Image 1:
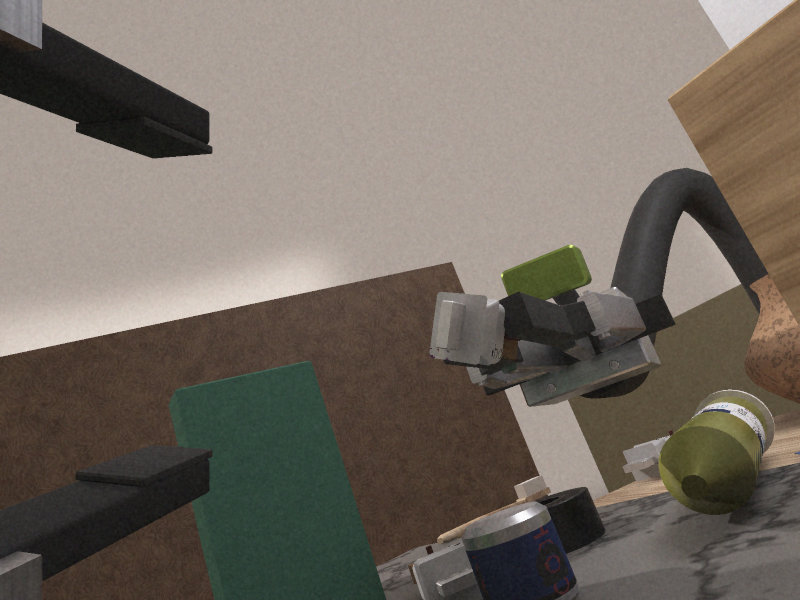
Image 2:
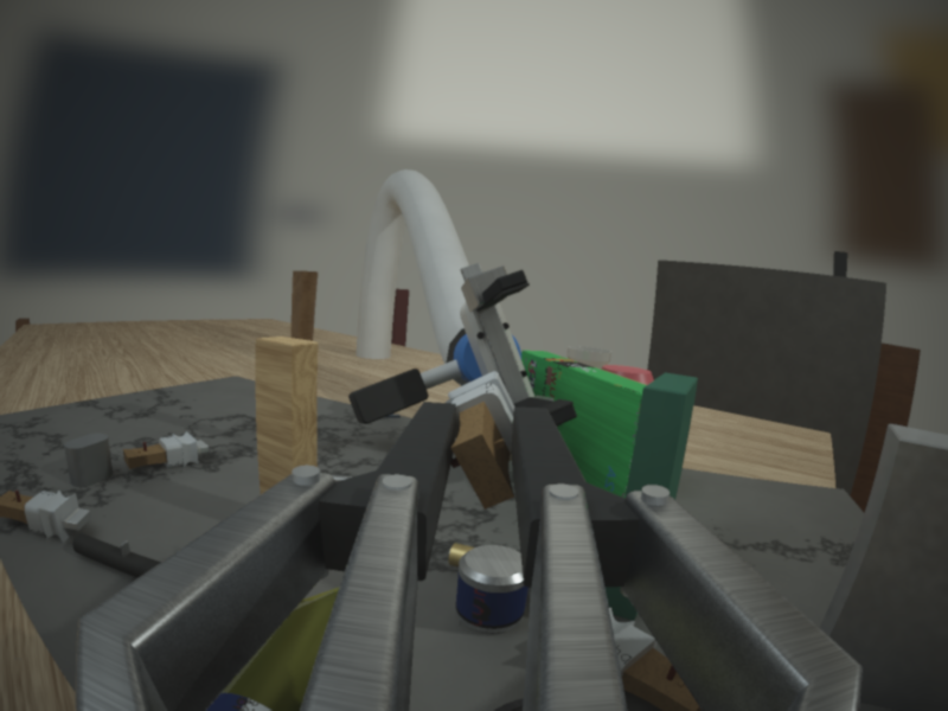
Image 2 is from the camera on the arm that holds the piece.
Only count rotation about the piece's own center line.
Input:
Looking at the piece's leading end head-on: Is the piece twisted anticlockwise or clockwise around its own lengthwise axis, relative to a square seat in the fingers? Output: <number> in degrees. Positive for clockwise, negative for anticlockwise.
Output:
+29
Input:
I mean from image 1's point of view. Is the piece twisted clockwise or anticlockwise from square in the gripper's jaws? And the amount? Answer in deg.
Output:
Clockwise, 29°
